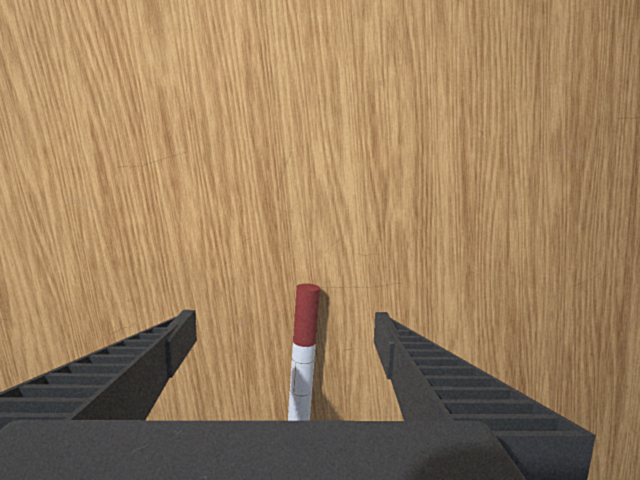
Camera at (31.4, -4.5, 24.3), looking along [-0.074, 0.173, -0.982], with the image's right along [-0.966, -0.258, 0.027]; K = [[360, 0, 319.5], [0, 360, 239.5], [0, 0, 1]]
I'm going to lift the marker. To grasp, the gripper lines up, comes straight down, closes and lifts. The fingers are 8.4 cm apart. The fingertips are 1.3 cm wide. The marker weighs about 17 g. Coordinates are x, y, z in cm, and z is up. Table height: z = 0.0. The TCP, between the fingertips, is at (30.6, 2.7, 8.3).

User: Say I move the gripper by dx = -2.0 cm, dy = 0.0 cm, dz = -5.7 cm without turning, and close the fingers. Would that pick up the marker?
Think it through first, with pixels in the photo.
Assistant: Open fingertips: (256, 294) and (388, 296)
Their height above the table: 2.6 cm
Way in: clear.
Between the pads: nothing. They close 0.9 cm short of it.
Answer: No.

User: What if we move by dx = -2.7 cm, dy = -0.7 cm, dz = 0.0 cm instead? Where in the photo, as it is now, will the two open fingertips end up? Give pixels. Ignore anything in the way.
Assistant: (256, 324) and (432, 326)

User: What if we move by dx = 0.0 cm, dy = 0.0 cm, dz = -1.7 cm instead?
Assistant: (206, 312) and (368, 314)

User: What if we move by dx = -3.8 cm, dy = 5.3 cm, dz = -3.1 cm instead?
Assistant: (258, 400) and (400, 400)

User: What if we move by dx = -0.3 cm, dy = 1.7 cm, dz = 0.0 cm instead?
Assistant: (195, 358) and (370, 359)

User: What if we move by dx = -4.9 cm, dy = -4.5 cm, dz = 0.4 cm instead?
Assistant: (322, 264) and (507, 267)

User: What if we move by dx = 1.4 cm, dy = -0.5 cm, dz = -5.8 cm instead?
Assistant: (204, 274) and (339, 276)

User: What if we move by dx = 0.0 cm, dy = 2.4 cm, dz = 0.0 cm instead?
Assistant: (186, 371) and (359, 372)

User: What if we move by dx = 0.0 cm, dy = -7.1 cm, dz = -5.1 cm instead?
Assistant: (248, 176) and (393, 180)
